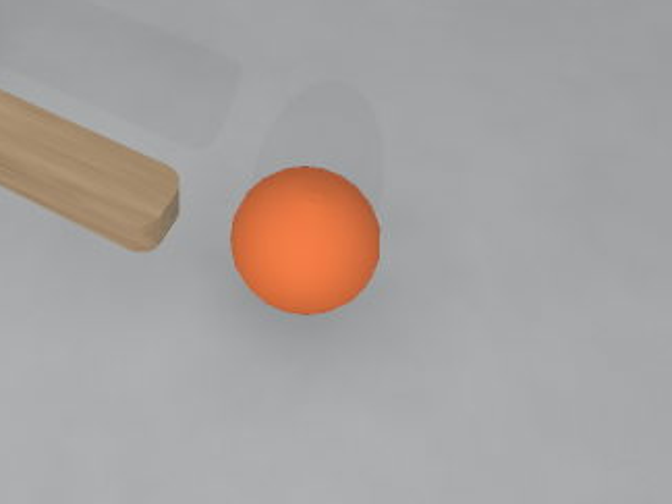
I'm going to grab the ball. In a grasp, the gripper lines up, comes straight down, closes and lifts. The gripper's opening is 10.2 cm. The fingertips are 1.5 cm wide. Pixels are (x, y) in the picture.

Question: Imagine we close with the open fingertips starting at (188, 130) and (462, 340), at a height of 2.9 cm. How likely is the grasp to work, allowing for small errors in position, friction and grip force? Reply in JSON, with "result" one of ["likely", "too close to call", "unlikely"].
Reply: {"result": "too close to call"}
